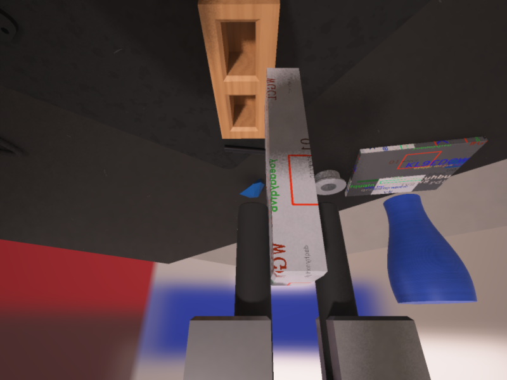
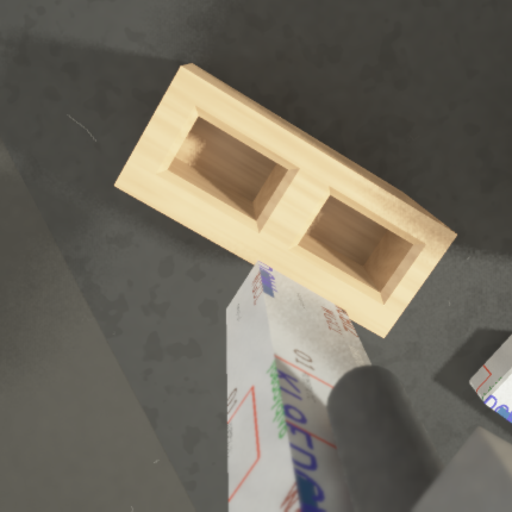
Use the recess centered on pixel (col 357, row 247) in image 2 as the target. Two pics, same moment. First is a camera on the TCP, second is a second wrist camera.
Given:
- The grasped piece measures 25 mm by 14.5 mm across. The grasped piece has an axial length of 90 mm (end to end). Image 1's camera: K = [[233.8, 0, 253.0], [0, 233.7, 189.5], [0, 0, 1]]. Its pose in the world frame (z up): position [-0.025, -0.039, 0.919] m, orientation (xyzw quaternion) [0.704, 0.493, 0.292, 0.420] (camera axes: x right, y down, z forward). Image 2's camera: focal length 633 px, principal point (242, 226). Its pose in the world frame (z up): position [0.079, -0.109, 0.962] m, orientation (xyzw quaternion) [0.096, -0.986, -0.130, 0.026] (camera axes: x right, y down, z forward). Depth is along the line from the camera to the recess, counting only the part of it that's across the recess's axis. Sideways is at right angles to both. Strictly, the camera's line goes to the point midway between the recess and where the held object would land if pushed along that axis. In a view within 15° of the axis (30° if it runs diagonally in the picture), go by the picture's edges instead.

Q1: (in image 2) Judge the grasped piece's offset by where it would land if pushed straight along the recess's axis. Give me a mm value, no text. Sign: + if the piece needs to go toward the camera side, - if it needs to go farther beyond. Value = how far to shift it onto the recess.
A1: 2.7

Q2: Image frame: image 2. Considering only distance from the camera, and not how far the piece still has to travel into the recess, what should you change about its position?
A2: Move it closer to the camera

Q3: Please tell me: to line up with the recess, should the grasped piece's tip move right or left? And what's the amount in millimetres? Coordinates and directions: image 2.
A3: right, 22.4 mm

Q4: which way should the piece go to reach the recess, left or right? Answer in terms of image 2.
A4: right

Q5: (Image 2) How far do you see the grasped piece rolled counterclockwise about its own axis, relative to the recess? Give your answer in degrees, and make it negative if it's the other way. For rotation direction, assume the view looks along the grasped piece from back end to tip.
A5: 0
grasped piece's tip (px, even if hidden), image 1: (279, 90)
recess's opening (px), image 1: (239, 54)
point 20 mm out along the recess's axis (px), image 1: (238, 81)
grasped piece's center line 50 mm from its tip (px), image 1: (286, 175)
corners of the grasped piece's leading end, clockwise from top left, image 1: (268, 68), (296, 68), (289, 108), (266, 108)
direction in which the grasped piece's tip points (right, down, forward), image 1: [0.00, -0.88, 0.48]
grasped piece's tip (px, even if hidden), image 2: (285, 308)
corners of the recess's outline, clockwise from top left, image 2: (331, 196), (415, 246), (381, 295), (298, 247)
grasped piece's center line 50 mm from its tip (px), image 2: (314, 424)
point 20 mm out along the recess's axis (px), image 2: (374, 272)
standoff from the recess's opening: 12.7 mm
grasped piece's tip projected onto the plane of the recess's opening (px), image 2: (281, 289)
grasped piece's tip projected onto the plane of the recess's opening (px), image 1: (278, 73)

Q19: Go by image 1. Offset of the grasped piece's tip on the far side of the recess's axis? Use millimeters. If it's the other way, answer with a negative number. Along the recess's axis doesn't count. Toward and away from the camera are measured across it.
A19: 11.3

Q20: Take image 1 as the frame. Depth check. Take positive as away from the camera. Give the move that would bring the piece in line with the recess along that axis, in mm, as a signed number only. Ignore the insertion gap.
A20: -11.3
